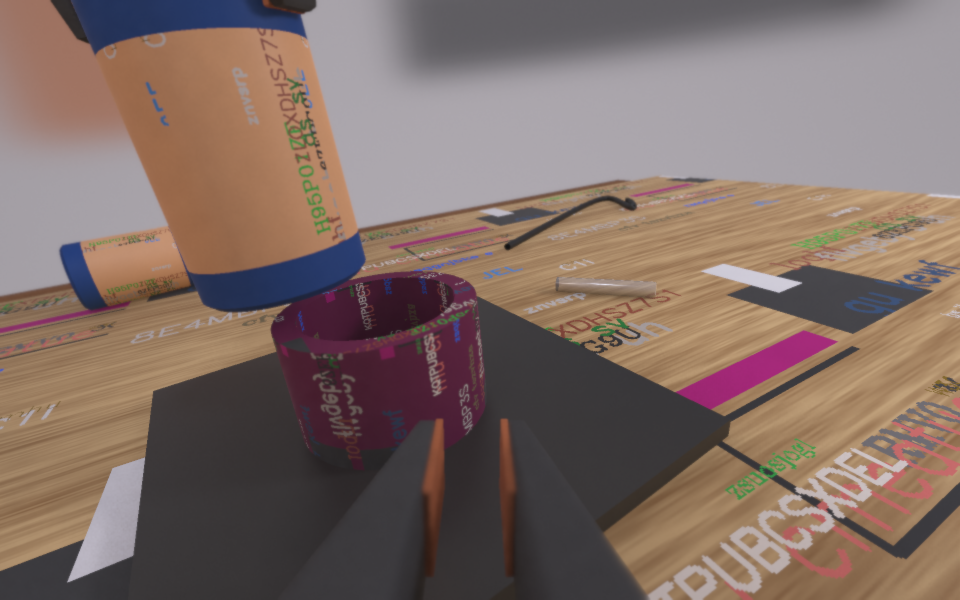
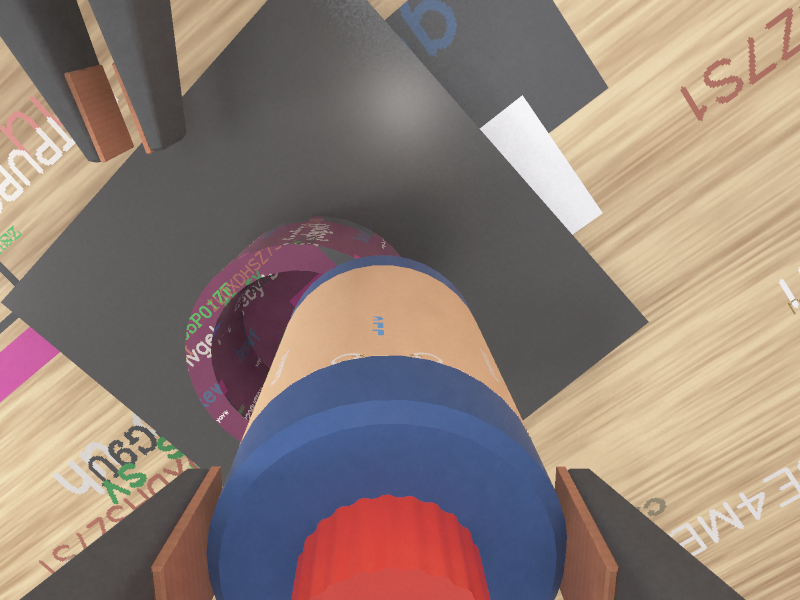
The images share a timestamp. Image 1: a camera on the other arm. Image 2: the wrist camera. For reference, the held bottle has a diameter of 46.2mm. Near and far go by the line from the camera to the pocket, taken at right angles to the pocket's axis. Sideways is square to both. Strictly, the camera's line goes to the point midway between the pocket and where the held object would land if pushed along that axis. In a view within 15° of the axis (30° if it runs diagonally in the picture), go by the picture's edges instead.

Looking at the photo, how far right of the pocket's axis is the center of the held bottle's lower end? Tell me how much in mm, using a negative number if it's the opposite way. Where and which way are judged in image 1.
-23

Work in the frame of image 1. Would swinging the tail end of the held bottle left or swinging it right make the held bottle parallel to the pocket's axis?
right

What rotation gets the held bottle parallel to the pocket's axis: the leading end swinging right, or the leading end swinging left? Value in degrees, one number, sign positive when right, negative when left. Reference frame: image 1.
-3
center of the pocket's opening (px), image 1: [377, 303]
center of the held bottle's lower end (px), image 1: [290, 282]
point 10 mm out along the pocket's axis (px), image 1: [371, 274]
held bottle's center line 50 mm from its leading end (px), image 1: [228, 101]
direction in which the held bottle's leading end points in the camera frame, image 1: [0.15, 0.91, 0.38]
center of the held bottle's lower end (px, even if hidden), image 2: [382, 344]
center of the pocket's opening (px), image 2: [303, 359]
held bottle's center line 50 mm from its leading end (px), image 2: [385, 457]
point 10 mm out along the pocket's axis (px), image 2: [296, 375]
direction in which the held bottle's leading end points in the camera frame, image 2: [-0.04, -0.30, 0.95]
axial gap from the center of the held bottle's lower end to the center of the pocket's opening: 11 mm
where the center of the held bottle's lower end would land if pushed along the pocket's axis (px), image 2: [384, 328]
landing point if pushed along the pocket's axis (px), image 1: [300, 316]

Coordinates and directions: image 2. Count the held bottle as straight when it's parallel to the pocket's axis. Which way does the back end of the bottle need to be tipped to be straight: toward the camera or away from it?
The back end needs to be tipped away from the camera.

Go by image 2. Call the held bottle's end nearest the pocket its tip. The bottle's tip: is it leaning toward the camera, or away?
away
